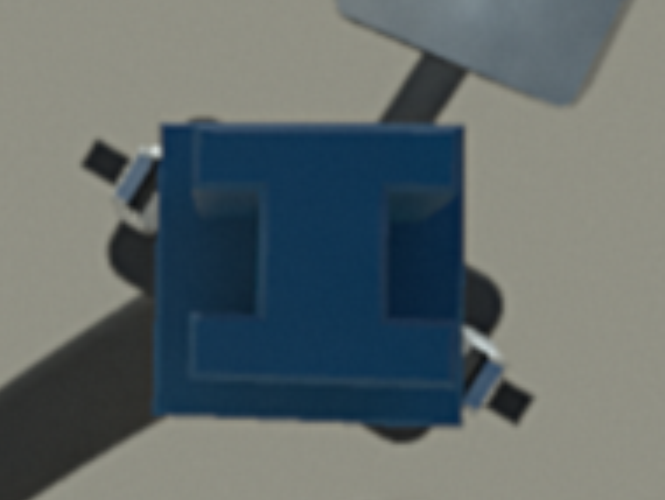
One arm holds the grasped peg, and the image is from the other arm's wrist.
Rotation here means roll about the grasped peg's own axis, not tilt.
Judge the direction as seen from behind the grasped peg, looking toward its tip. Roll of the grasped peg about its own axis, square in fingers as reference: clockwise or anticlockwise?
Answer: Clockwise
